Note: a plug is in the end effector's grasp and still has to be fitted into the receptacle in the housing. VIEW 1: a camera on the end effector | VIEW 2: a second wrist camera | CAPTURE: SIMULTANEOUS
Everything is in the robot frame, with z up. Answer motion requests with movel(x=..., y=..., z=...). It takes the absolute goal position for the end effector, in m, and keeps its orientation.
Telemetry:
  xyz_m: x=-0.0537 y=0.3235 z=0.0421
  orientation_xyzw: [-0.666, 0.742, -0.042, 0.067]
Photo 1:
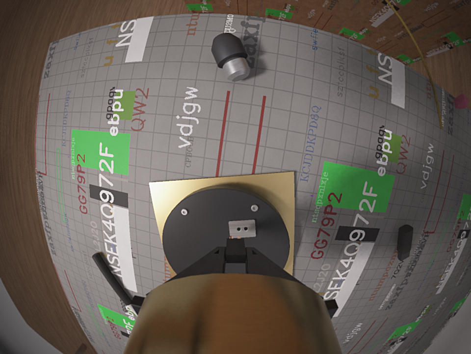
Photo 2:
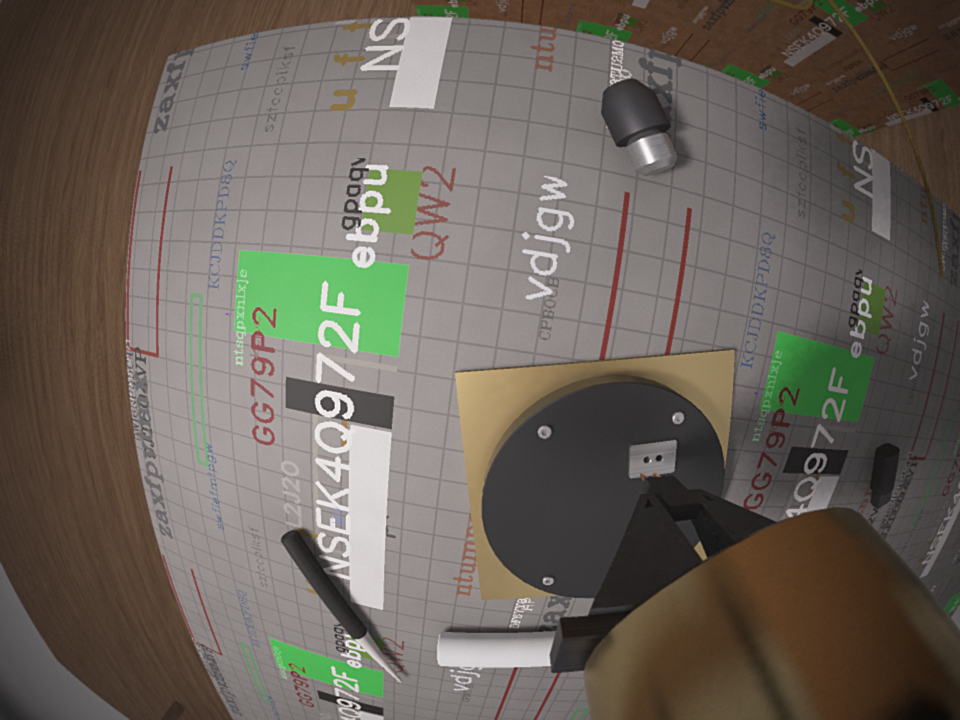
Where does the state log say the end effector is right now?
x=-0.0537 y=0.3235 z=0.0421
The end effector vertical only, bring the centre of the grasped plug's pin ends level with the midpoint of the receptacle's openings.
movel(x=-0.0537, y=0.3235, z=0.0332)
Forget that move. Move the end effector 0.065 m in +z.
movel(x=-0.0537, y=0.3235, z=0.1071)
